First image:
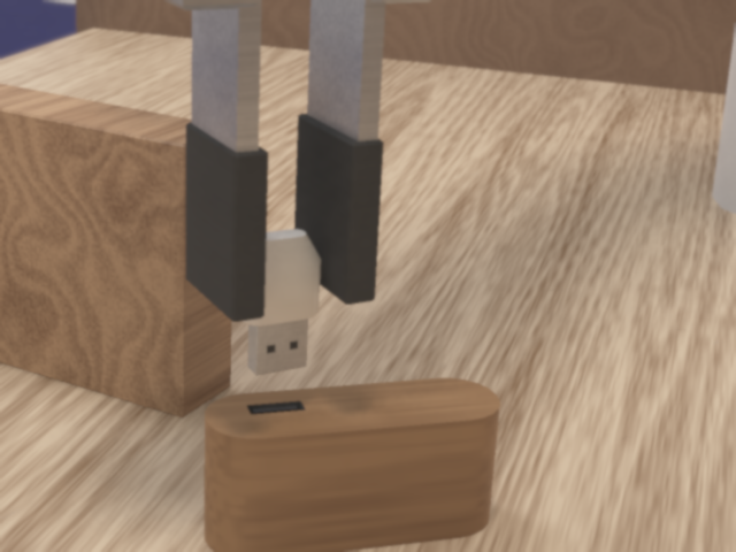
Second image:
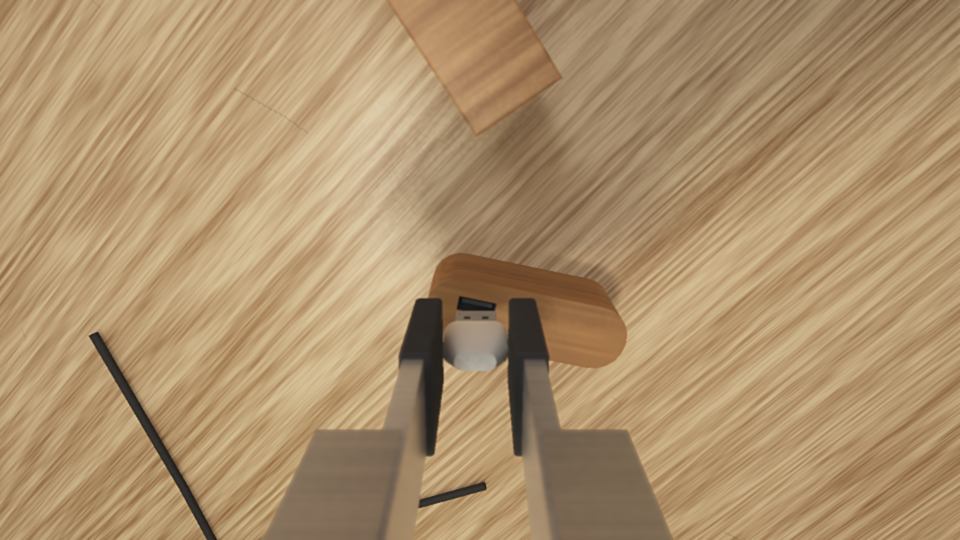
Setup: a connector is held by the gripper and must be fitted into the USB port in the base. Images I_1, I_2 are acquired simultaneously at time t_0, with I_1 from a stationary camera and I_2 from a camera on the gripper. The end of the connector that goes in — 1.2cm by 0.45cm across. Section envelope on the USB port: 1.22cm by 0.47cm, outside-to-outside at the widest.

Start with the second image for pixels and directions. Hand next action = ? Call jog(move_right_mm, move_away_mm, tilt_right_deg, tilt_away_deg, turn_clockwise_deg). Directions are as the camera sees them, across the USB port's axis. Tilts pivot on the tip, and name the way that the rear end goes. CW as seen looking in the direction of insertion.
jog(0.0, 0.1, 0, 0, 12)
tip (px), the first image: (277, 367)
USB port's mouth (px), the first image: (276, 407)
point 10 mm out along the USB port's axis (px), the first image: (277, 365)
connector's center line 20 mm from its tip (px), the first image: (279, 280)
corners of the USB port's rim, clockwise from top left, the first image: (246, 405), (301, 400), (306, 410), (250, 414)
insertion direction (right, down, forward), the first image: [-0.05, 0.94, 0.35]
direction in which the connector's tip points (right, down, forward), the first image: [-0.05, 0.94, 0.35]
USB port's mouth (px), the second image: (476, 306)
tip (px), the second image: (476, 317)
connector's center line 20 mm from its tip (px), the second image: (475, 345)
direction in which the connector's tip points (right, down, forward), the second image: [0.00, -0.29, 0.96]
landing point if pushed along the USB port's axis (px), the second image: (476, 306)
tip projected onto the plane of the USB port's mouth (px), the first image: (276, 407)
